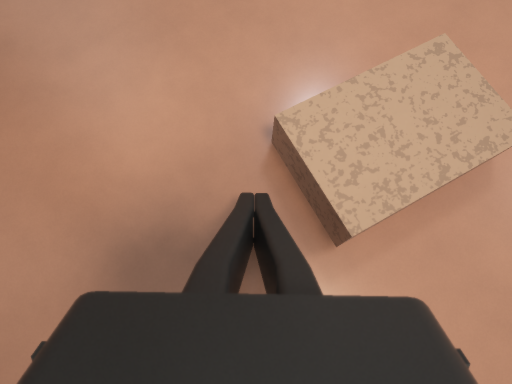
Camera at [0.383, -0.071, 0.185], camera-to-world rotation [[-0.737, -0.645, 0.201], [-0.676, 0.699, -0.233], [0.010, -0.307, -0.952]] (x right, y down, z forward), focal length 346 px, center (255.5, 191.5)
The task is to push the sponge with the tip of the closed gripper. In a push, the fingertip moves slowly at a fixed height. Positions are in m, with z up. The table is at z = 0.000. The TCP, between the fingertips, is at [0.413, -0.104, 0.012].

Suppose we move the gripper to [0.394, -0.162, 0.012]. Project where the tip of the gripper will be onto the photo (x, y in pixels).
[352, 160]

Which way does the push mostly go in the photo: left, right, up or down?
right

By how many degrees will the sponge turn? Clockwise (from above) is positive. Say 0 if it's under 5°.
0
